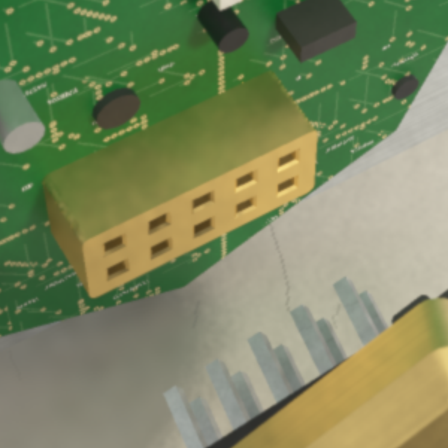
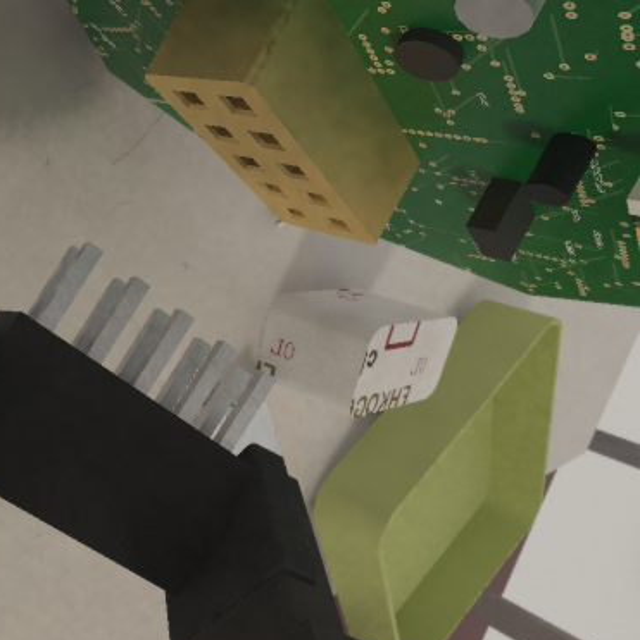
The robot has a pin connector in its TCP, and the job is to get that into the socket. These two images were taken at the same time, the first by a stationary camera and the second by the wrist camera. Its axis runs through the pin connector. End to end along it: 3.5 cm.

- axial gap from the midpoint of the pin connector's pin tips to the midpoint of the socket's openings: 25.0 mm
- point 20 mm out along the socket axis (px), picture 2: [204, 291]
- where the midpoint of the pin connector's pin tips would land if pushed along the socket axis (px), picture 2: [256, 157]
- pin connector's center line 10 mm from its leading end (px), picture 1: [293, 397]
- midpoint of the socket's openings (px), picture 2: [270, 167]
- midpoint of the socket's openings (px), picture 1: [203, 214]
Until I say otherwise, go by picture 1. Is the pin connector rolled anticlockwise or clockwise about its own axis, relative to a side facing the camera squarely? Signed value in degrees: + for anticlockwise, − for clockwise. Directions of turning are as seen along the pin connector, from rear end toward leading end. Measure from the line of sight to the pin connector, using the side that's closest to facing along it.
16
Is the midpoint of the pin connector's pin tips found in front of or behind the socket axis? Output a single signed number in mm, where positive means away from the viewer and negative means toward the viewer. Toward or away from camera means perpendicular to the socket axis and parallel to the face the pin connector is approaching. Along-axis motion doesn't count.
0.3
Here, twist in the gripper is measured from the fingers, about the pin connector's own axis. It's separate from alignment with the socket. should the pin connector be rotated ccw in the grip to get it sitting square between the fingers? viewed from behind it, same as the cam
no
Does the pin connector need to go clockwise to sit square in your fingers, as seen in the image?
Yes
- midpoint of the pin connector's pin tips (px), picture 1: [267, 343]
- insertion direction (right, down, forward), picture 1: [-0.52, -0.72, 0.46]
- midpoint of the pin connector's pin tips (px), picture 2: [173, 313]
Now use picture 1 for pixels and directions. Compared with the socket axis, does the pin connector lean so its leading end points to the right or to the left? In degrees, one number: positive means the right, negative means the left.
7
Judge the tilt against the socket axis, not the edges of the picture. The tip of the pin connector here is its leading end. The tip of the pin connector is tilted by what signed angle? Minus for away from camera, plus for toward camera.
-2°
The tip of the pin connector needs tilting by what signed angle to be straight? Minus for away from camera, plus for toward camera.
+2°
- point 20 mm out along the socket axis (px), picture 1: [265, 308]
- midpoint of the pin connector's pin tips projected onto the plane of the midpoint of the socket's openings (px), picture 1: [190, 224]
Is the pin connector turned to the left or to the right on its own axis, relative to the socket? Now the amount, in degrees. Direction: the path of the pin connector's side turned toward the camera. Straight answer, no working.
28° left
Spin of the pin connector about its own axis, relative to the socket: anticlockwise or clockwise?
anticlockwise
